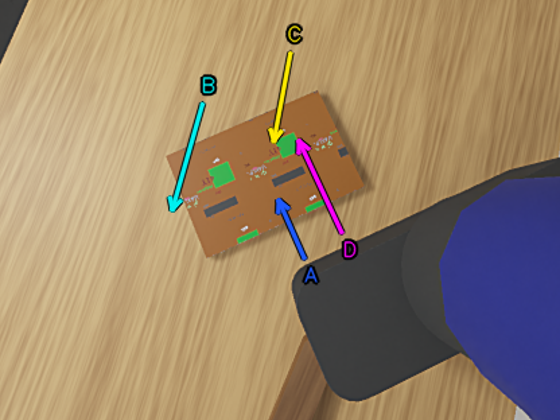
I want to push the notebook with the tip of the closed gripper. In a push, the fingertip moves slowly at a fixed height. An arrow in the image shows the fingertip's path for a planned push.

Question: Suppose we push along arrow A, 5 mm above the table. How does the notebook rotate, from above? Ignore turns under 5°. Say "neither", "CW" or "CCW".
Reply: neither

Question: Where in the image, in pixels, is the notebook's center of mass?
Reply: (264, 171)

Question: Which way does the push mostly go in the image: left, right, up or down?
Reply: up

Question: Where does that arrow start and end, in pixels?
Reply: From (304, 258) to (278, 200)
